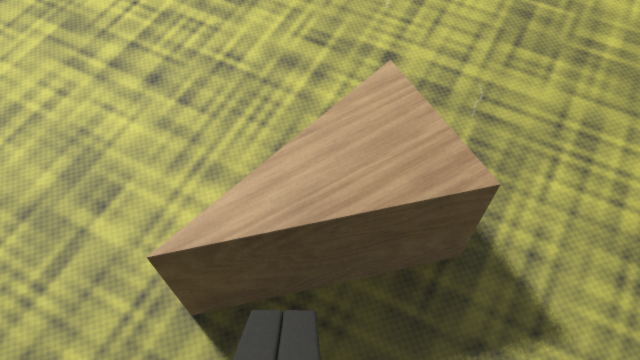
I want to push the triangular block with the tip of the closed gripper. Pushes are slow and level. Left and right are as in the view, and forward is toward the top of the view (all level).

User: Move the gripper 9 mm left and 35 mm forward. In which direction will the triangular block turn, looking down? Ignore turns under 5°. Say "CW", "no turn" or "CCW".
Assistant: CW
